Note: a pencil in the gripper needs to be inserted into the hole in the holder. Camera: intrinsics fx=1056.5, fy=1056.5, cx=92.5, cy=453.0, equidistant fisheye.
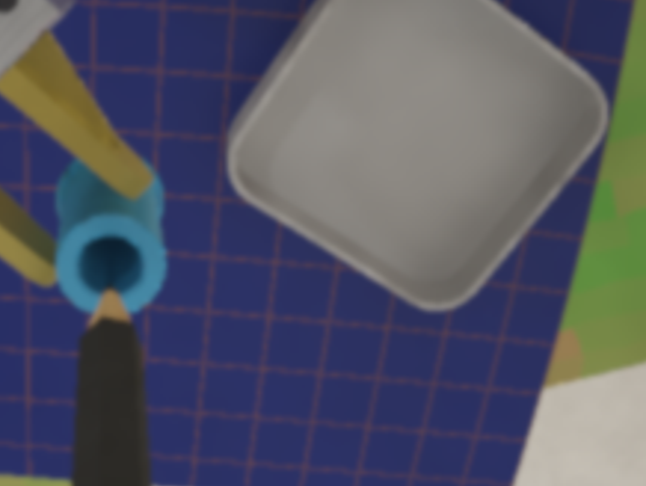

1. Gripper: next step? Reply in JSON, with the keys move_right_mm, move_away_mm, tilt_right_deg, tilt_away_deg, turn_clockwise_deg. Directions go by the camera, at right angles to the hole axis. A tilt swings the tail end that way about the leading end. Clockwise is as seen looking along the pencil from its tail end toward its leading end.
{"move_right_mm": 0.0, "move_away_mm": 0.0, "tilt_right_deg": 0, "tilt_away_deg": 0, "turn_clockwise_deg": 0}
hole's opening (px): (110, 267)
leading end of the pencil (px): (110, 285)
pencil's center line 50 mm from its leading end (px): (111, 442)
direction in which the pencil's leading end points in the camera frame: [0.01, -0.53, 0.85]
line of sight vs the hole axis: 22°
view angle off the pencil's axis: 23°
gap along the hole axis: 8 mm
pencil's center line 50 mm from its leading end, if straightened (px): (111, 442)
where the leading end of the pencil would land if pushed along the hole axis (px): (110, 267)
